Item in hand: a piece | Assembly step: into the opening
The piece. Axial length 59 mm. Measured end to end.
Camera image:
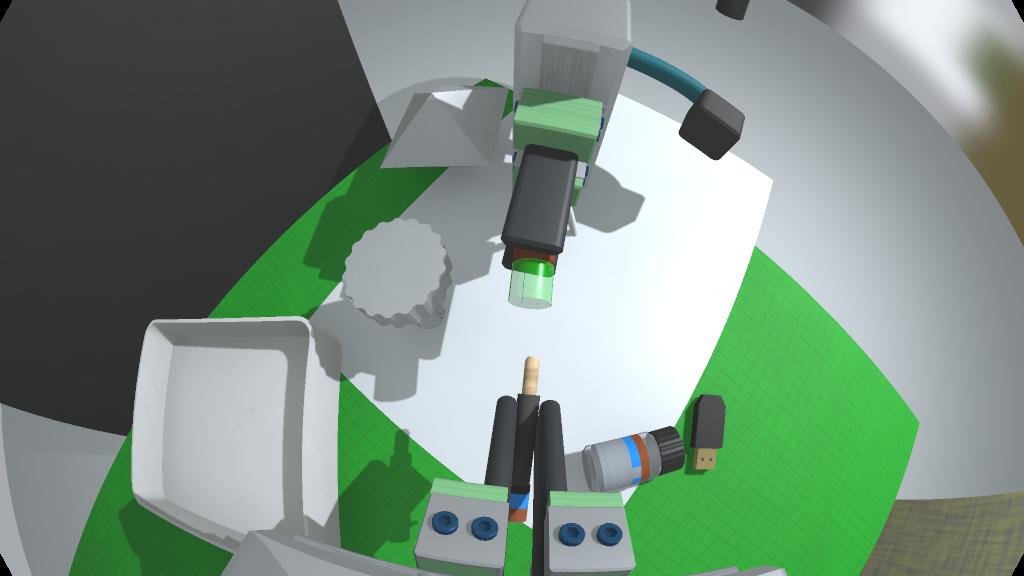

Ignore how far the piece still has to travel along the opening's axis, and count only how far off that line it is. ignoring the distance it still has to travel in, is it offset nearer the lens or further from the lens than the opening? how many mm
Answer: further from the lens, 2 mm

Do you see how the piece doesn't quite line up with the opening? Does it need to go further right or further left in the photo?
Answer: It needs to go further left.

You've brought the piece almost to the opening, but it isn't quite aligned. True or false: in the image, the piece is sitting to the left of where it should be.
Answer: False

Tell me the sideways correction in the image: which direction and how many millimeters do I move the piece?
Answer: Left, 3 mm
